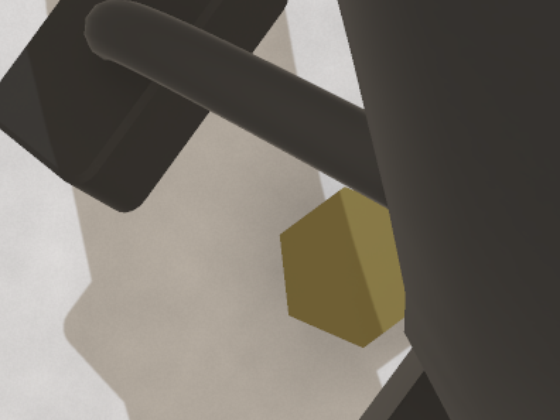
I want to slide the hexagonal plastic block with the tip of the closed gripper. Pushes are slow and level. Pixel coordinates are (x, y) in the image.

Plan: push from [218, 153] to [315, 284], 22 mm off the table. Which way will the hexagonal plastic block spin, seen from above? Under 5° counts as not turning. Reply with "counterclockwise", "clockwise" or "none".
counterclockwise
